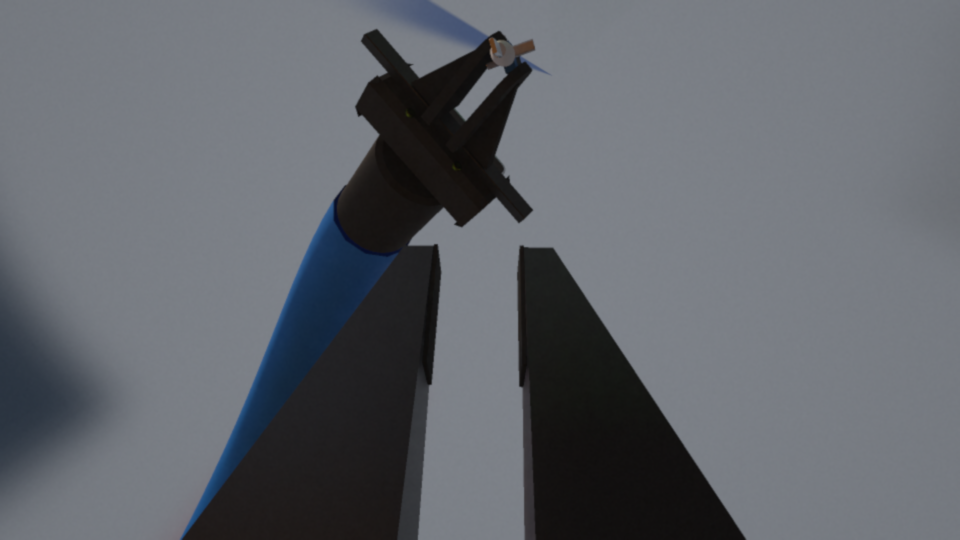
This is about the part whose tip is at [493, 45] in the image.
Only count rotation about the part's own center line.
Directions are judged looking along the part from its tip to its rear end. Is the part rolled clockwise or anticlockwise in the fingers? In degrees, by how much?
25 degrees clockwise

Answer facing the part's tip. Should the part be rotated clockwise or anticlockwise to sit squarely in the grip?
Anticlockwise

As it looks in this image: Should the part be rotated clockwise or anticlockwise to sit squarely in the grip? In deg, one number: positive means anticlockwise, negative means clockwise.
25

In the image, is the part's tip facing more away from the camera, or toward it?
Toward
